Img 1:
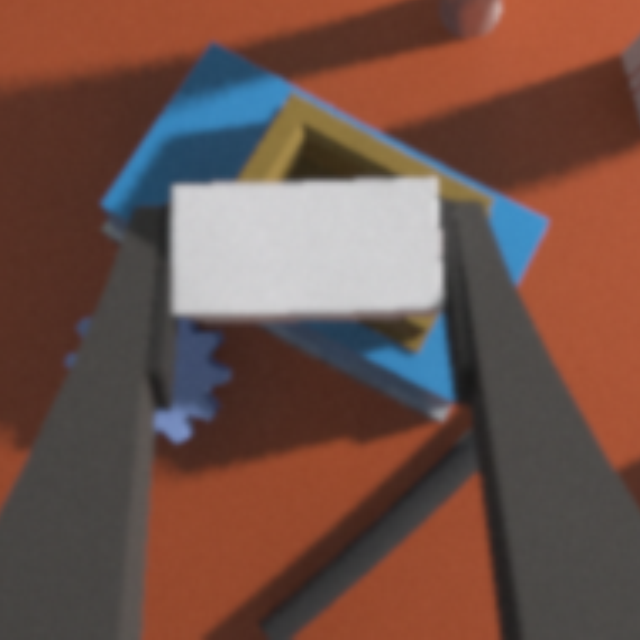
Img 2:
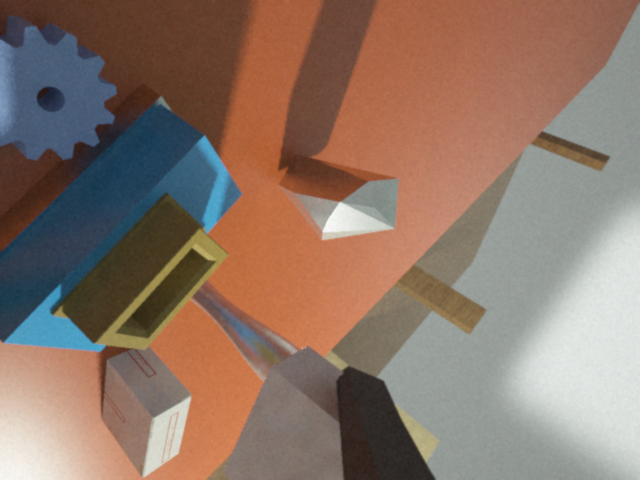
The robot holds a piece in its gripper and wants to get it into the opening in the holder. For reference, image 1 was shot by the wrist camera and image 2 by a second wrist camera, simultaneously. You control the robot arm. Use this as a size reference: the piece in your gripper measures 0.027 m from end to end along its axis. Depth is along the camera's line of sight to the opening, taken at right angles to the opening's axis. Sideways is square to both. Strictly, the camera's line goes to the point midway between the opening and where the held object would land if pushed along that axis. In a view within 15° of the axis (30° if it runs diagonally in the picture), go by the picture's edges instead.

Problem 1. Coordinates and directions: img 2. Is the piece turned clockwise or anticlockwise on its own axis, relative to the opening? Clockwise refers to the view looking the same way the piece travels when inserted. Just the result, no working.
Anticlockwise

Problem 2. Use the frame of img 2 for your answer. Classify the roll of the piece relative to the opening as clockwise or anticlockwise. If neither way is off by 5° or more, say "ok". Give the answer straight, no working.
Anticlockwise

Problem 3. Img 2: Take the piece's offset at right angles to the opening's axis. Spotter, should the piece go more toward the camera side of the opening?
No

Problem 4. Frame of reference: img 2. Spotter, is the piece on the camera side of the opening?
Yes

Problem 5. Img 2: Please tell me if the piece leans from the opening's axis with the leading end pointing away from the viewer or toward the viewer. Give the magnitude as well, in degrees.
9.2° away

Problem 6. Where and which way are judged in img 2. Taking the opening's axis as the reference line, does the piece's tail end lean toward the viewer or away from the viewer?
Toward
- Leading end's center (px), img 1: [317, 264]
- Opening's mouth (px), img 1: [356, 208]
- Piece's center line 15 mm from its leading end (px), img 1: [311, 255]
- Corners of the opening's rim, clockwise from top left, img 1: [304, 133], [450, 211], [411, 284], [261, 203]
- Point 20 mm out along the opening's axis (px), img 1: [366, 183]
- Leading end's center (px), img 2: [266, 406]
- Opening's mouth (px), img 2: [170, 293]
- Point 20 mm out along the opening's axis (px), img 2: [209, 328]
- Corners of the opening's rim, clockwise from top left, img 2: [194, 249], [211, 263], [149, 333], [122, 328]
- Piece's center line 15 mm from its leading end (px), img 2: [310, 446]
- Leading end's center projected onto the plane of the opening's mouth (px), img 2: [129, 280]
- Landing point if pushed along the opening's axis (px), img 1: [301, 316]
